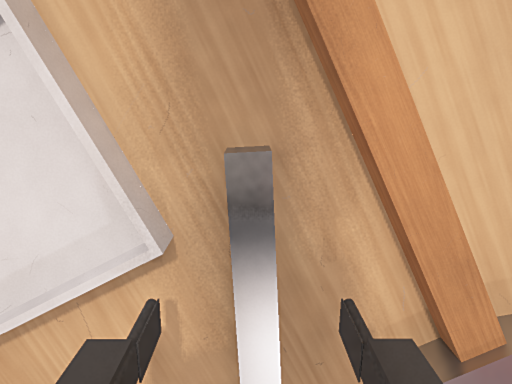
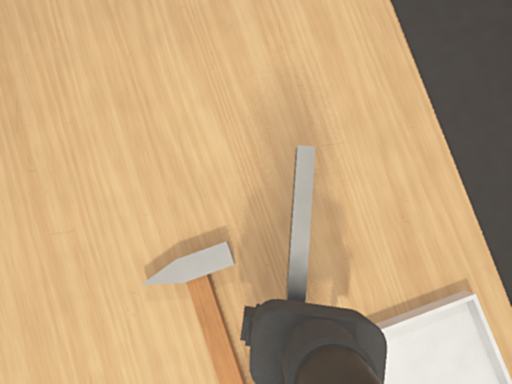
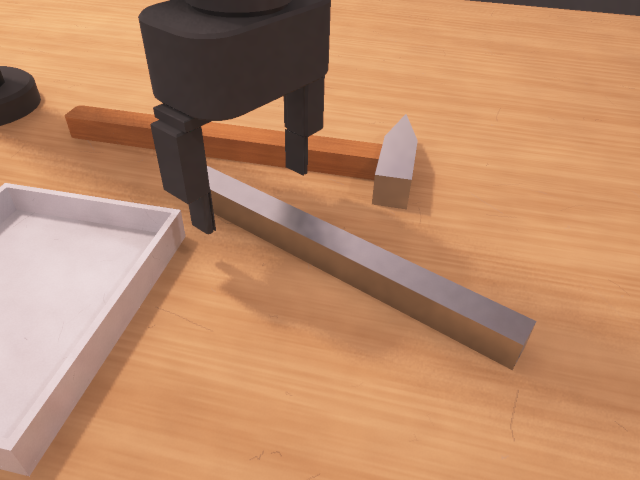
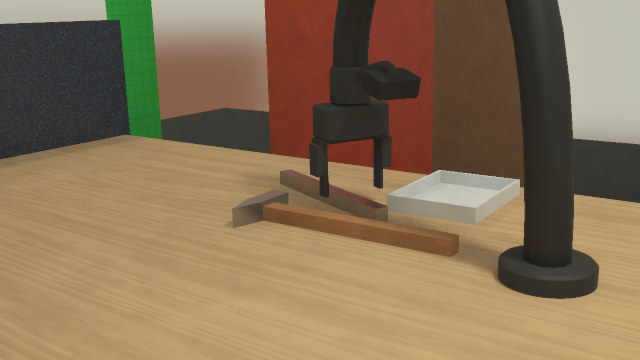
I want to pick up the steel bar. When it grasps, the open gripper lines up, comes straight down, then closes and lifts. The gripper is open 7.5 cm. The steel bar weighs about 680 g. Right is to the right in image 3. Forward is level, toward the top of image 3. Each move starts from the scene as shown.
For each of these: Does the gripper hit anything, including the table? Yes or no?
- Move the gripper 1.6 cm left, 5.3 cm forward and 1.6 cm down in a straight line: Yes
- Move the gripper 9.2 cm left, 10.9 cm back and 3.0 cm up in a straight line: No
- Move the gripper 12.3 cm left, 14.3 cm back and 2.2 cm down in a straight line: Yes
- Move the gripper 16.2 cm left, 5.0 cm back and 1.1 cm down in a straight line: Yes
